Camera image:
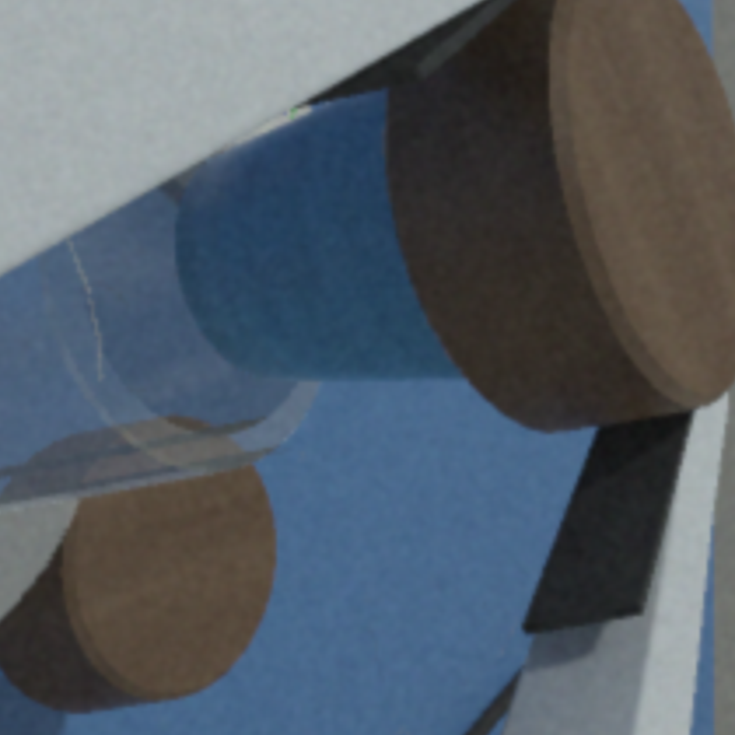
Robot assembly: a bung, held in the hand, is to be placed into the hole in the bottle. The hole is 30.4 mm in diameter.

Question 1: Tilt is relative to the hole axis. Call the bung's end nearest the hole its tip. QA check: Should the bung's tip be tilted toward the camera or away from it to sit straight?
The tip should be tilted 3° toward the camera.

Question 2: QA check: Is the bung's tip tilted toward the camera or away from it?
The tip is tilted 3° away from the camera.

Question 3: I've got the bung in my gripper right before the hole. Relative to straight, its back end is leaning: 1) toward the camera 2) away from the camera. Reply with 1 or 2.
1
